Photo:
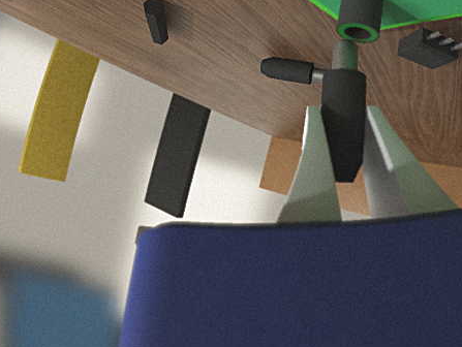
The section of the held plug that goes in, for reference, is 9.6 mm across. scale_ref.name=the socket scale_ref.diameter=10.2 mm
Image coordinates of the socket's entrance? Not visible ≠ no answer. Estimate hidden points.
(357, 33)

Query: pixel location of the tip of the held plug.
(345, 43)

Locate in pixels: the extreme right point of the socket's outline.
(371, 35)

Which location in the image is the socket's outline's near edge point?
(358, 27)

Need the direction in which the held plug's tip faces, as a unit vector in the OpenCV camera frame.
[0.12, -0.95, 0.28]

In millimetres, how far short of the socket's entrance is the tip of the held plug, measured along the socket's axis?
2.1 mm

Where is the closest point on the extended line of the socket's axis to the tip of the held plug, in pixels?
(356, 38)

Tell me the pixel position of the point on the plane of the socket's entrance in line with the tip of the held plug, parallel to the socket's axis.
(346, 38)

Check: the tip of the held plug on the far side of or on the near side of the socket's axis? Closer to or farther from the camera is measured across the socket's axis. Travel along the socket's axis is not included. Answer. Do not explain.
Far side

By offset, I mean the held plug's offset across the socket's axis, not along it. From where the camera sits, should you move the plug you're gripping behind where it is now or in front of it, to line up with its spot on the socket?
In front

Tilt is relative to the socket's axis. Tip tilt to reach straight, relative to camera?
3.7° toward the camera.

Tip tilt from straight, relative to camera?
3.7° away from the camera.

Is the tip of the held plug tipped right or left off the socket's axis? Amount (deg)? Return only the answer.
Left, 7.8°
